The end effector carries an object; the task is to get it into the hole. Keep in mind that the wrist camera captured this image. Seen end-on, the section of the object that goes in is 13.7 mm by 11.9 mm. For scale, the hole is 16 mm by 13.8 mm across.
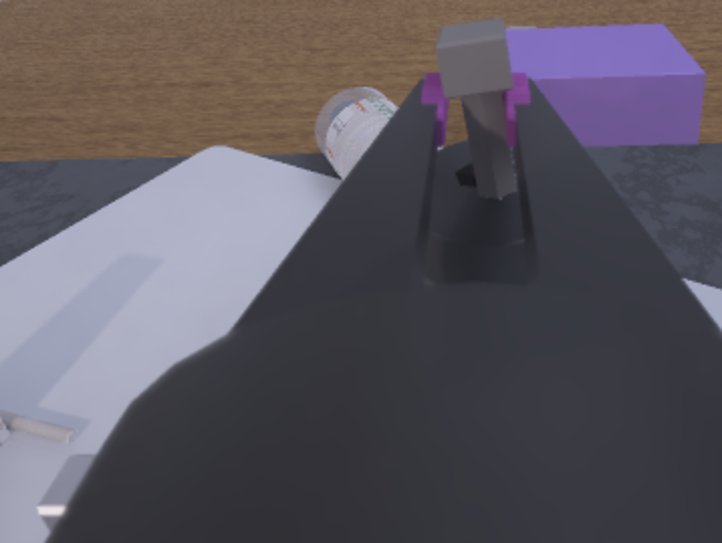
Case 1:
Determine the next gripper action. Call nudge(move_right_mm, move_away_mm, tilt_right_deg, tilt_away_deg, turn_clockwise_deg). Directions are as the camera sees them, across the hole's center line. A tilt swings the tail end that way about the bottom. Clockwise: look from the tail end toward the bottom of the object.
nudge(-6.4, 13.7, 6, -4, -14)
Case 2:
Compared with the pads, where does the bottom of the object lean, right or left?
Right
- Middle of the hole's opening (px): (477, 174)
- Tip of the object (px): (497, 188)
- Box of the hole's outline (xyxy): [455, 162, 499, 187]
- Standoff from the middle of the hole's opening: 4 mm
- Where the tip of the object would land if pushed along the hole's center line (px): (498, 198)
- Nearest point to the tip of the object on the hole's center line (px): (476, 165)
